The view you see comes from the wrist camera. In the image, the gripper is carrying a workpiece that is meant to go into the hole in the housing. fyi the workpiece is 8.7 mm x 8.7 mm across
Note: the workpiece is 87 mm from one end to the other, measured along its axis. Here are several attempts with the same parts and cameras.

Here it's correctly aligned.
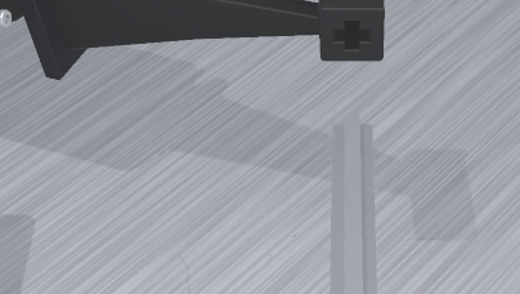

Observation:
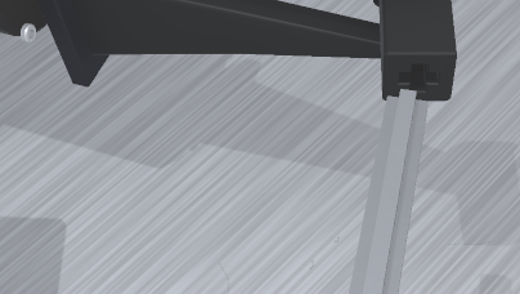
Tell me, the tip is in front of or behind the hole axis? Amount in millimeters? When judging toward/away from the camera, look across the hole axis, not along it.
in front, 6.5 mm
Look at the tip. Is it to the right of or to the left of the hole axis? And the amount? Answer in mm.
left, 2.8 mm
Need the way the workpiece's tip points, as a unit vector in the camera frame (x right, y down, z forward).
[0.16, -0.83, 0.54]
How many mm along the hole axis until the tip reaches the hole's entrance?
12.8 mm
